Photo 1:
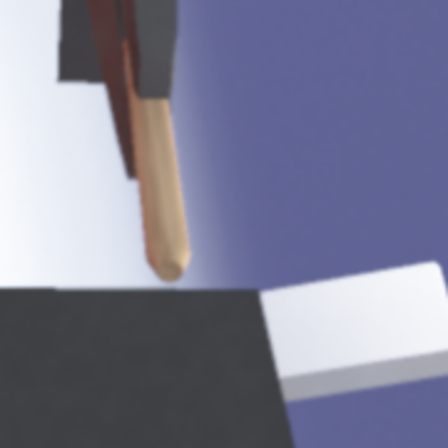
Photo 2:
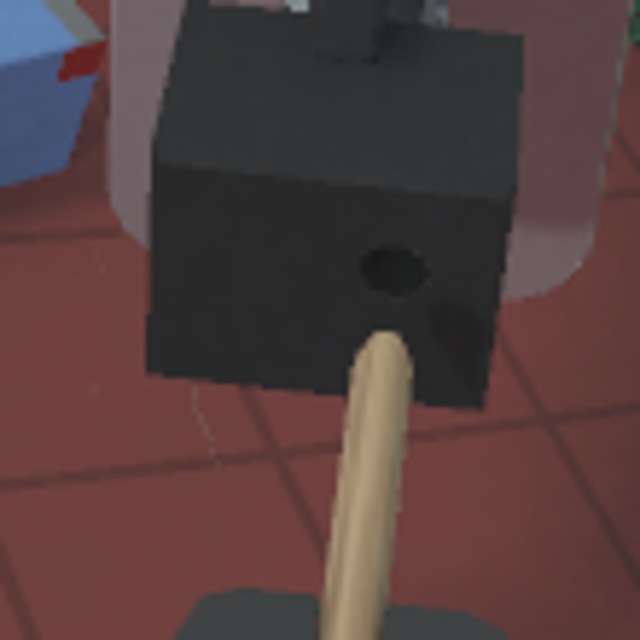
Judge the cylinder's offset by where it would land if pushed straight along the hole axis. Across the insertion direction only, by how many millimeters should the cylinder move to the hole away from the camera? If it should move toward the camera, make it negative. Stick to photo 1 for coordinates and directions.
-1 mm

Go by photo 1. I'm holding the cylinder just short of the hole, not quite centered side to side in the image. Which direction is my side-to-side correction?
Leftward.

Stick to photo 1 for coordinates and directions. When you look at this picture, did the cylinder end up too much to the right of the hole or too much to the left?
right
